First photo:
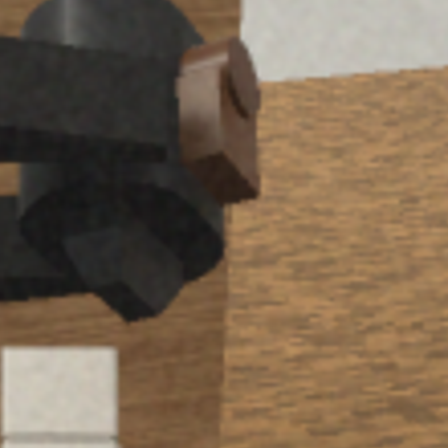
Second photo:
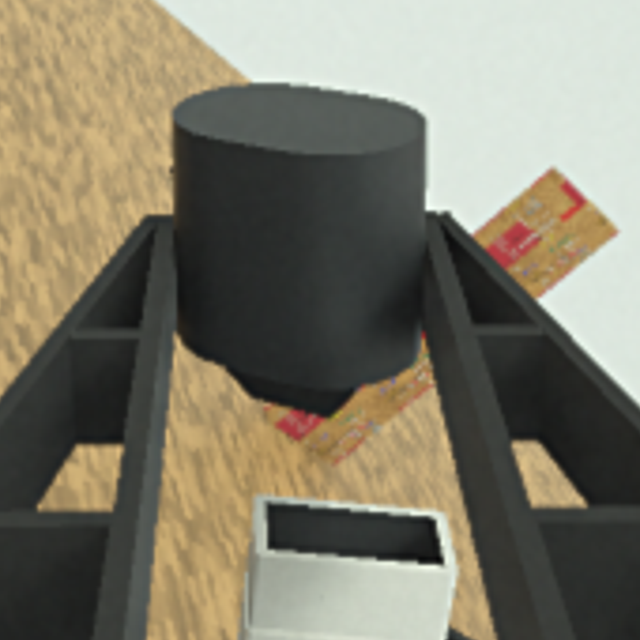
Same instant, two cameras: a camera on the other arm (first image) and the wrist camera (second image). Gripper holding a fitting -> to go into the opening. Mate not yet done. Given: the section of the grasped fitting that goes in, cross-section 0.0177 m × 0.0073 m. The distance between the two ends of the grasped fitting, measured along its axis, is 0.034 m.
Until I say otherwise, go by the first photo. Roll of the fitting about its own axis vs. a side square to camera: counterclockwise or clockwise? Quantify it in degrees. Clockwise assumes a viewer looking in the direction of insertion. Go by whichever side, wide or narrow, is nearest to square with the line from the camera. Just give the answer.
25.1° clockwise
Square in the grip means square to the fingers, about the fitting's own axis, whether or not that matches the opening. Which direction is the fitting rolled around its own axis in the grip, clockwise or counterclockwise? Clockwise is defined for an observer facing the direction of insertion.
clockwise
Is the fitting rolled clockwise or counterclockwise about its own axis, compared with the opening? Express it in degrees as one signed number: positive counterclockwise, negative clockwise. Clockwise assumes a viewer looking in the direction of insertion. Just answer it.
-29.4
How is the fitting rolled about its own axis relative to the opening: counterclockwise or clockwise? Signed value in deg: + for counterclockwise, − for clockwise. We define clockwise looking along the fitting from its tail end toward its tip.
-29.4
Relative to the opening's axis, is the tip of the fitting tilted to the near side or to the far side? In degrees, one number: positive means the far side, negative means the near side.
-6.7
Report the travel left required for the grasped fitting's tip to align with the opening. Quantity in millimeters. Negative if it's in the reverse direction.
8
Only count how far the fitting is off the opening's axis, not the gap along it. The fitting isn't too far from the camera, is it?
Yes, it is.
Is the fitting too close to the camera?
No.
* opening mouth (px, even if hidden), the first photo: [56, 378]
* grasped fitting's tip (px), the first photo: [124, 302]
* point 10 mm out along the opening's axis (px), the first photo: [56, 292]
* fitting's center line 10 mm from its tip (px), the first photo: [122, 226]
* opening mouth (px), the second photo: [353, 533]
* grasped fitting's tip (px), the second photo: [298, 400]
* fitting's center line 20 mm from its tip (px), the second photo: [298, 239]
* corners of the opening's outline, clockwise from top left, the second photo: [265, 501], [435, 517], [445, 566], [266, 549]
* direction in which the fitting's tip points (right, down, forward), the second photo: [0.01, 0.95, 0.32]
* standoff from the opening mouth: 11 mm
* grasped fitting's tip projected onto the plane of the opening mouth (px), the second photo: [286, 486]
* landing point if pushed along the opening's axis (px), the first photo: [126, 397]
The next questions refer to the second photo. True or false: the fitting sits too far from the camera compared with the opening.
True
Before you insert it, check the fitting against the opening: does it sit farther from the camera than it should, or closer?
Farther
